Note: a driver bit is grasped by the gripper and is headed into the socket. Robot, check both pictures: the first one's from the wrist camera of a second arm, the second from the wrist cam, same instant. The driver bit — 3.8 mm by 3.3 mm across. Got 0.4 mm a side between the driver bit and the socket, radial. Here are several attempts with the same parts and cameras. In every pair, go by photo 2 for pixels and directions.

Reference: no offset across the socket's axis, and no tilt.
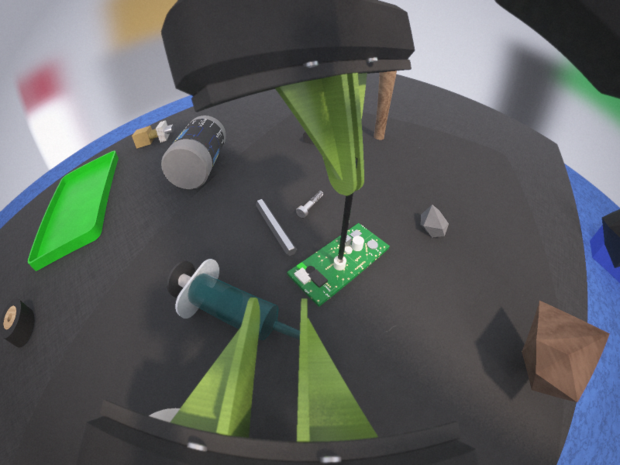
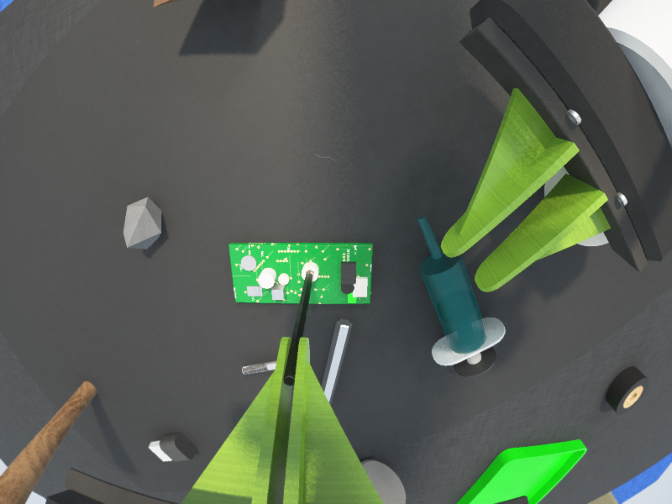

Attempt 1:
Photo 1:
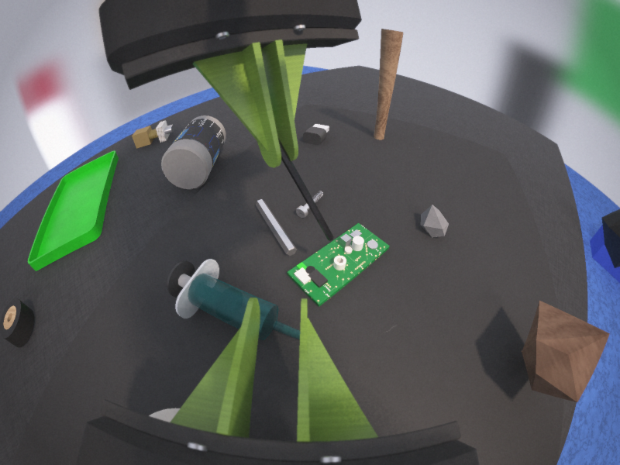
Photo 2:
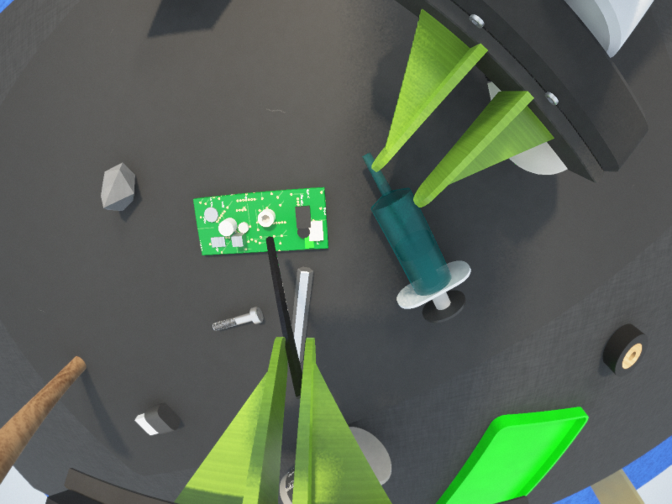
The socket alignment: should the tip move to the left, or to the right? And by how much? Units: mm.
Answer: 6.1 mm left
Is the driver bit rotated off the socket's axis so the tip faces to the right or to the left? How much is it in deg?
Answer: 15° left
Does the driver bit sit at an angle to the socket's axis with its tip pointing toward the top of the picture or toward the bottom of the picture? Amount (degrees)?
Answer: 22° up

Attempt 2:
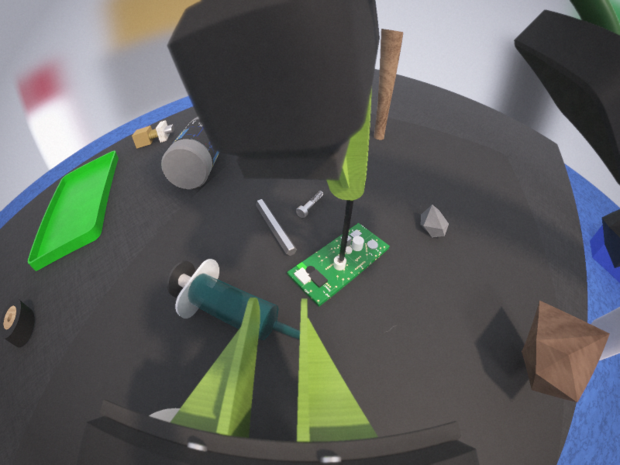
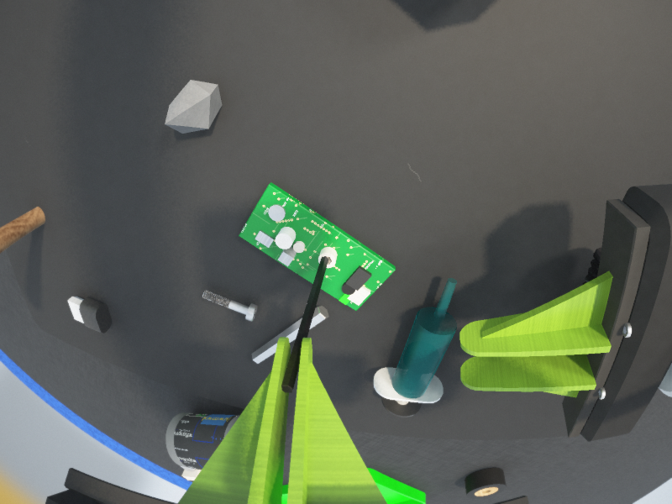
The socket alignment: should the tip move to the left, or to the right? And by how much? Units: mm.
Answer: 1.1 mm right
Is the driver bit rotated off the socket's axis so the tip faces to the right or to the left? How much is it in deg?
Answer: 0°
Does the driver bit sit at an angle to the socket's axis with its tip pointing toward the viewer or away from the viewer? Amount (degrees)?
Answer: 0°

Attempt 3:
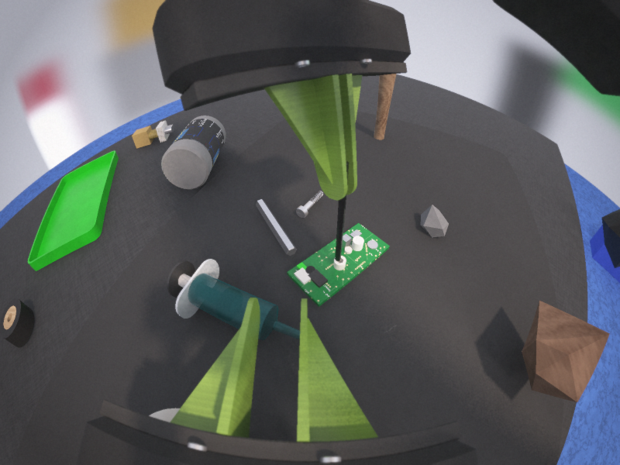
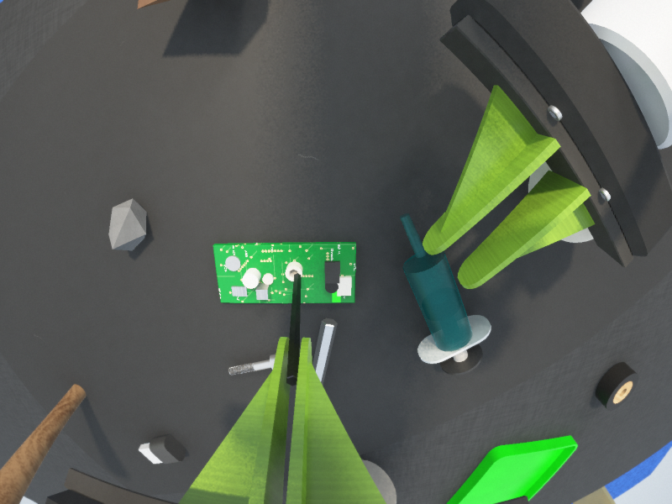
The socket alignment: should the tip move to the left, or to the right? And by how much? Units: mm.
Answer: 2.0 mm left
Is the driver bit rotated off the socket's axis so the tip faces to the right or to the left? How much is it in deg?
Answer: 3° left
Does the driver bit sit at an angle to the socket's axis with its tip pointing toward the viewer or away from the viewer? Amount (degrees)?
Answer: 1° away

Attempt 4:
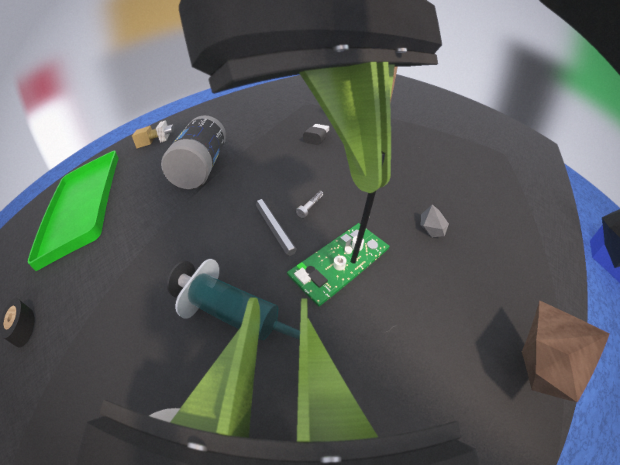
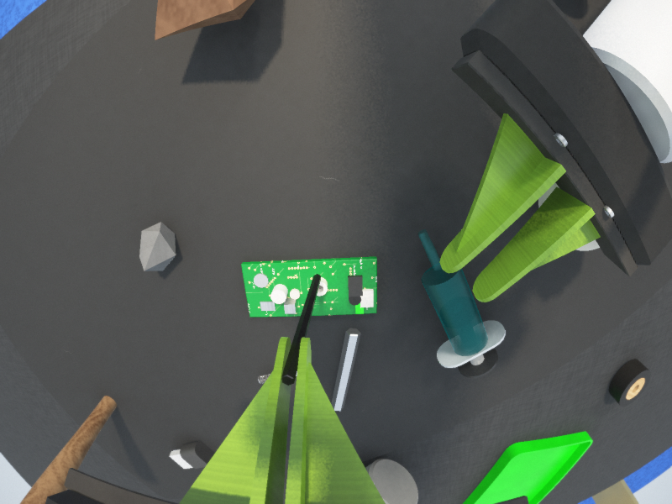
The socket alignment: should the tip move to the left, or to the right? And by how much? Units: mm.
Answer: 1.5 mm right
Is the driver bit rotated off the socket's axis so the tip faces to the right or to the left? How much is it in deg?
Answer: 3° right
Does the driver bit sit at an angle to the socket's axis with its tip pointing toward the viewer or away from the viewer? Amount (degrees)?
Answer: 0°

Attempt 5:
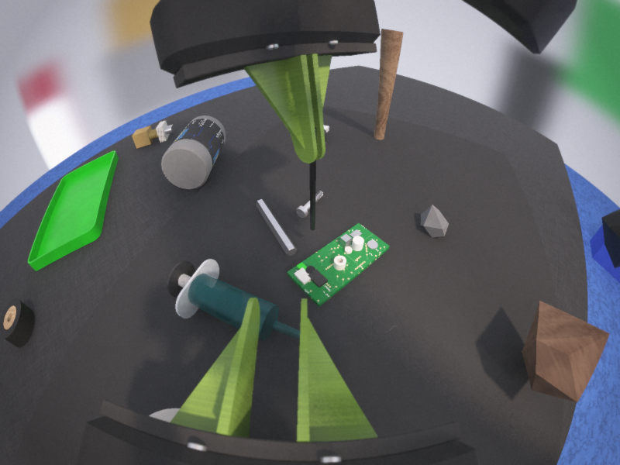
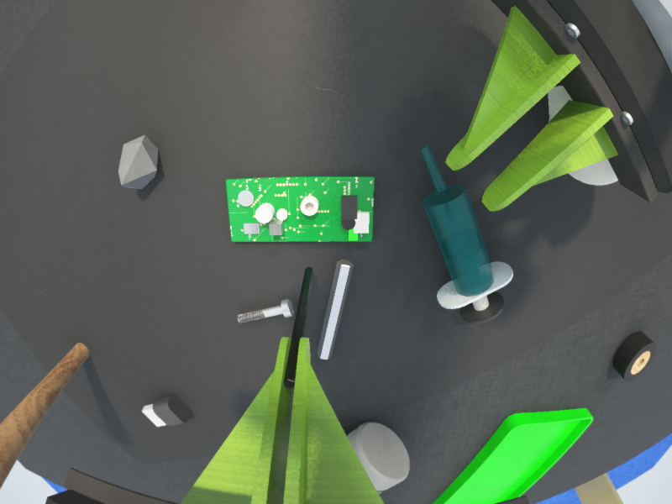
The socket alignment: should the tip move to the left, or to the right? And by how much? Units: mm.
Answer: 6.3 mm left
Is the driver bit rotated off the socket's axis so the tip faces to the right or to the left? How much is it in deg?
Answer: 0°
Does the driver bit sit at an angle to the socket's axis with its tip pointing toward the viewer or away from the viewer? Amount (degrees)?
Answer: 0°
